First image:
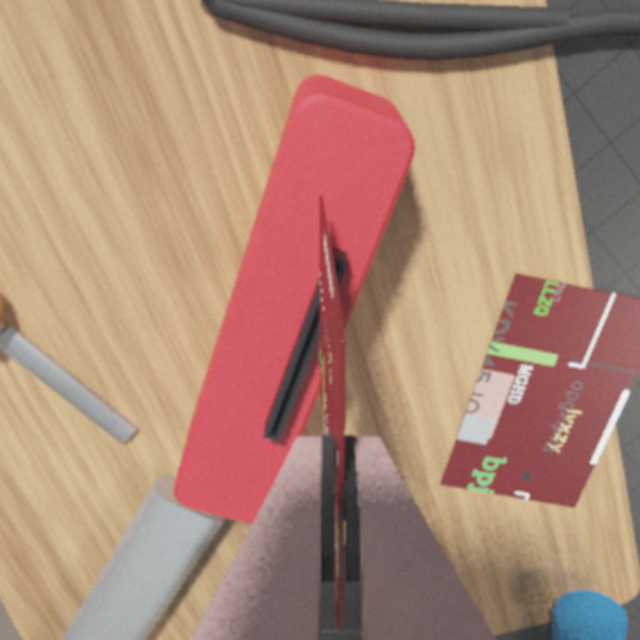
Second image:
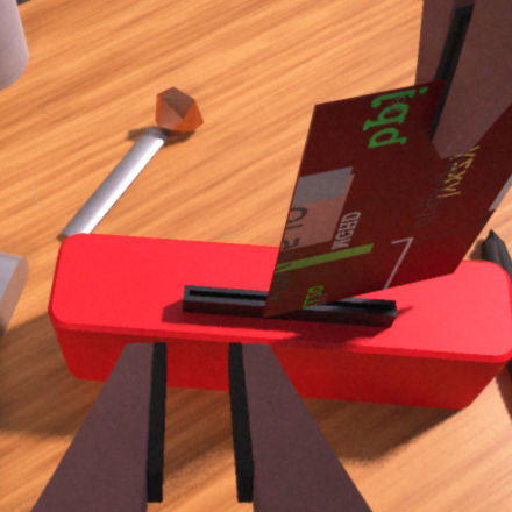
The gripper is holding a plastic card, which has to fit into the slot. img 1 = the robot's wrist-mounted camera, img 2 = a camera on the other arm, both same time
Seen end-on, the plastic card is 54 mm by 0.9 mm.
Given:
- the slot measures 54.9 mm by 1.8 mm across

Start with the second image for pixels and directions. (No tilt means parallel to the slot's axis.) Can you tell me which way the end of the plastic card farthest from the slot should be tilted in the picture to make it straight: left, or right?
Left

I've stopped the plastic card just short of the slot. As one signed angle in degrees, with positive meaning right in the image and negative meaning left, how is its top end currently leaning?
2°

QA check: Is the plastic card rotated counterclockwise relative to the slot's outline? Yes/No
Yes

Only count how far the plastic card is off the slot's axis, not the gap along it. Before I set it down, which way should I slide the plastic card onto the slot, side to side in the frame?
Left
